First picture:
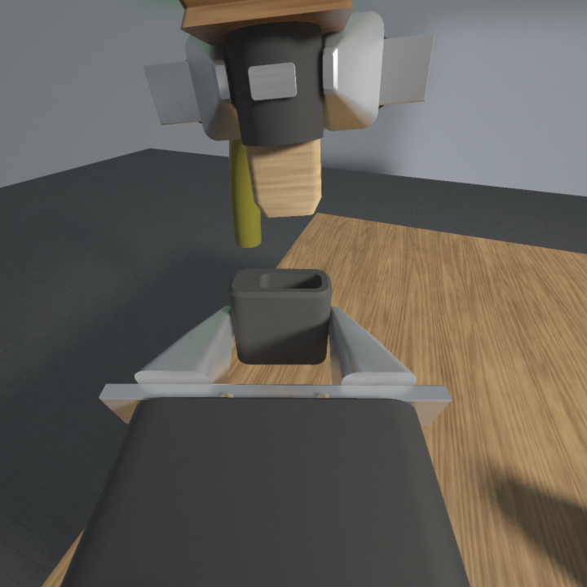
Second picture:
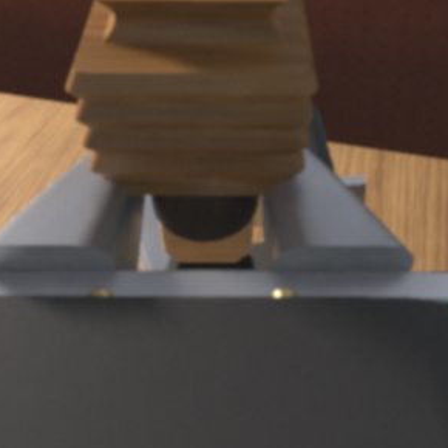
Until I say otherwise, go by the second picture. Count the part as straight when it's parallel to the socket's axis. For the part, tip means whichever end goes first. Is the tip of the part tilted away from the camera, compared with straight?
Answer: No

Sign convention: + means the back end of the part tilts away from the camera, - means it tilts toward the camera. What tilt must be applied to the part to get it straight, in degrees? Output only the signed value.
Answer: -2

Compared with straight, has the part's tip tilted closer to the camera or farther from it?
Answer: Closer to the camera.

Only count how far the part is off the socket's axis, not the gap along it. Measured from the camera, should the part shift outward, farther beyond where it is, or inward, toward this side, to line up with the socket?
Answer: Outward

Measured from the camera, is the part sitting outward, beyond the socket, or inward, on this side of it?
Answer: Inward

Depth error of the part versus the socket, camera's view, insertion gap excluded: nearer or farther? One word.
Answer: nearer

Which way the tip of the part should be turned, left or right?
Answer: It should be turned to the right.

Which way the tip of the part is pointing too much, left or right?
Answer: It points too much to the left.

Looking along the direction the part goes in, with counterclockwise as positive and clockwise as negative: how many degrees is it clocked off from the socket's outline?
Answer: -2°

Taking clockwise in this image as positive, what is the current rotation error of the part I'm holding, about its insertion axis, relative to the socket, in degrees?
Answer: +2°
